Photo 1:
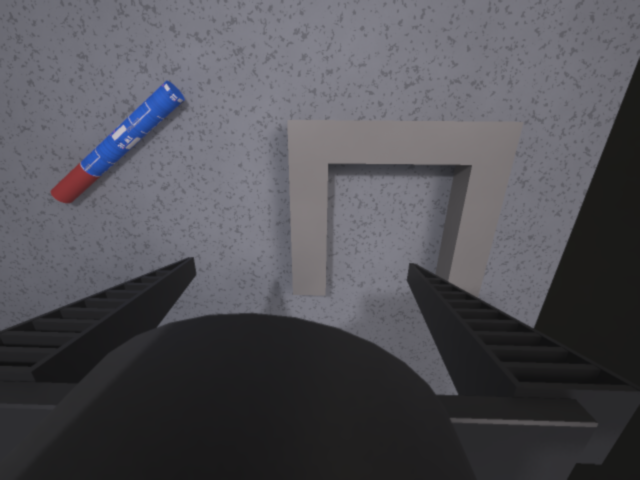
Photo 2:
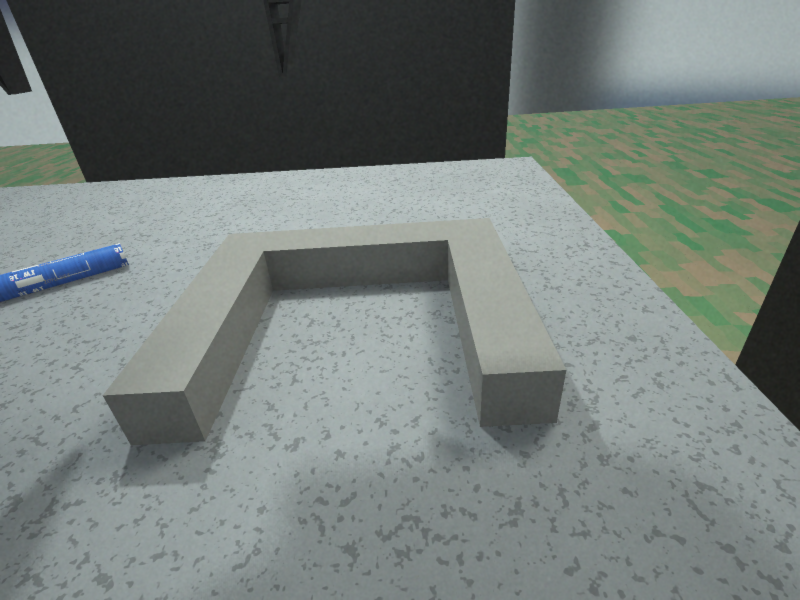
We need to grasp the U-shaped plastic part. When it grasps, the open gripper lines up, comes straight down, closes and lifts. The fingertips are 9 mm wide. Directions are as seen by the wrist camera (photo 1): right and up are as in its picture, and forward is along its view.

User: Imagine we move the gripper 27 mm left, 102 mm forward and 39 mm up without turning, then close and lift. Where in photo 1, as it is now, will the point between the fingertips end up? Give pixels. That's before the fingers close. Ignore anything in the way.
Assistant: (278, 211)

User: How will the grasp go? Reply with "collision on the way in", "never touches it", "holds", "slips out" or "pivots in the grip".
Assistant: holds

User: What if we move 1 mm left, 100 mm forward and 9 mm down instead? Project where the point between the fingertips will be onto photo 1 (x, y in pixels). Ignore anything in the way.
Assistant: (308, 267)

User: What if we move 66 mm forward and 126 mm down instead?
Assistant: (307, 431)

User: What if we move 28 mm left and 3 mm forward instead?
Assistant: (245, 268)

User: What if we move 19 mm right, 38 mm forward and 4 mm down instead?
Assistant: (336, 269)
